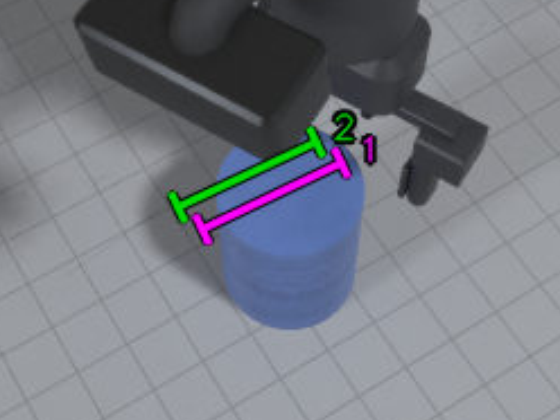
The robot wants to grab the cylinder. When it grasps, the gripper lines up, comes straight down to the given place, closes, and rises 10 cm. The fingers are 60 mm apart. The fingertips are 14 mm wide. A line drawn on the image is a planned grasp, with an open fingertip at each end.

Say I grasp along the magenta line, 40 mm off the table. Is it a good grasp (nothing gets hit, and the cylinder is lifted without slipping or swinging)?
Yes
